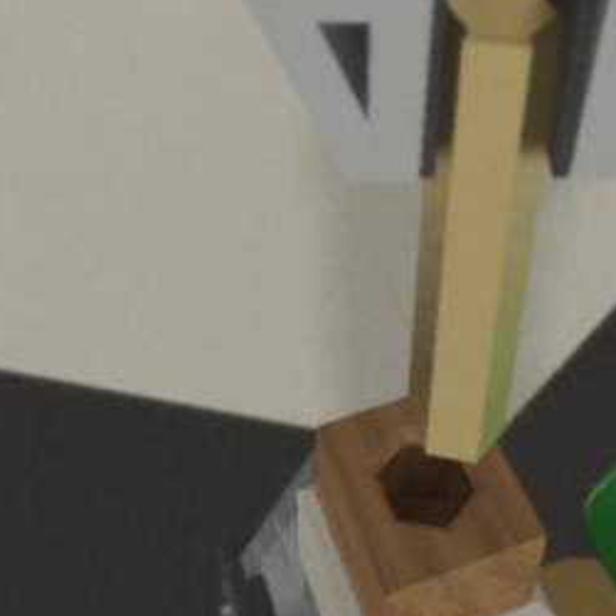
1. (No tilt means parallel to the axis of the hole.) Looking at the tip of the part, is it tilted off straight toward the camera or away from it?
Toward

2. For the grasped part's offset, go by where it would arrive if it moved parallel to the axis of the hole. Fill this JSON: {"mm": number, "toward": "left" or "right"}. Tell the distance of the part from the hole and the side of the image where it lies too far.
{"mm": 2, "toward": "right"}

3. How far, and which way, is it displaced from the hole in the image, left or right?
2 mm right

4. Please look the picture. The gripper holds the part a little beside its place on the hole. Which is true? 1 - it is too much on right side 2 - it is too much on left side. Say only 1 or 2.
1

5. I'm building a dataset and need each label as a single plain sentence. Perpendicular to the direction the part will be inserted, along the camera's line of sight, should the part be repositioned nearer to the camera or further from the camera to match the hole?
It should be repositioned further from the camera.

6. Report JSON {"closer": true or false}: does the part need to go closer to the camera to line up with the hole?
{"closer": false}

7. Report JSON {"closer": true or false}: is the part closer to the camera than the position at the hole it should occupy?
{"closer": true}
